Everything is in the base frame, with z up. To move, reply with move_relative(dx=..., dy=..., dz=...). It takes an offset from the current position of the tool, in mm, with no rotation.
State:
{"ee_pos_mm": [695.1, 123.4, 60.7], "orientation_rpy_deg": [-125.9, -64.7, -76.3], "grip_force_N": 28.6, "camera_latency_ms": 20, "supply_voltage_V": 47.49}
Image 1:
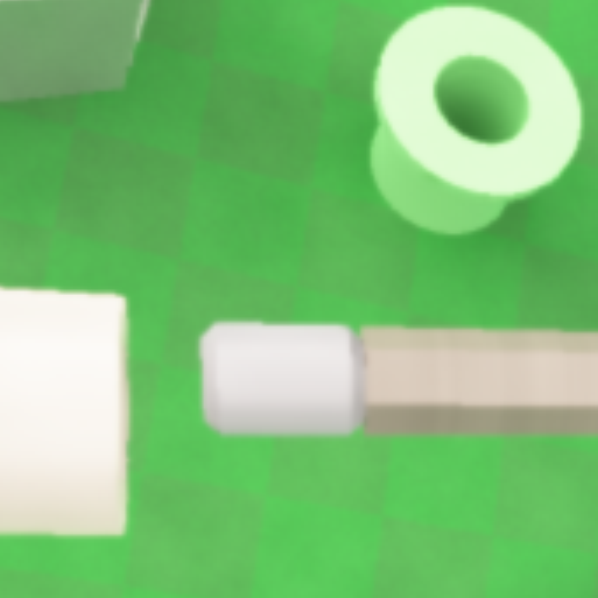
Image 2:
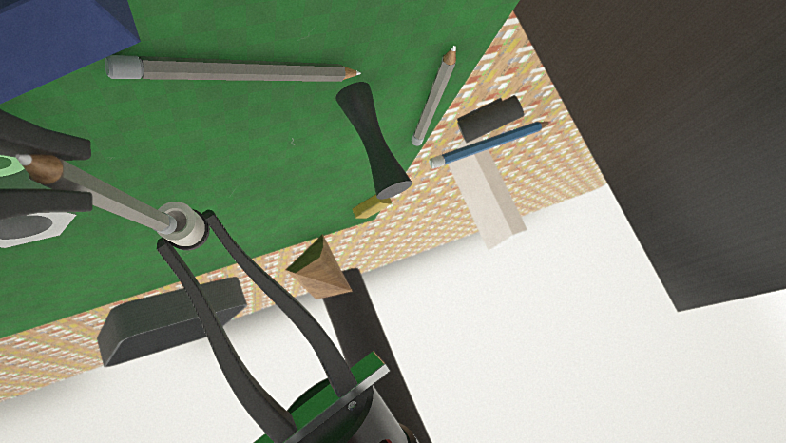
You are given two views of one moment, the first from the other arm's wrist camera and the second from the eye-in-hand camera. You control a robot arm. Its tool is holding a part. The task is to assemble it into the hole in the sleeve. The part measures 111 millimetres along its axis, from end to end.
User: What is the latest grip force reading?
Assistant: 28.6 N

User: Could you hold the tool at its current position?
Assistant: move_relative(dx=0.0, dy=0.0, dz=0.0)
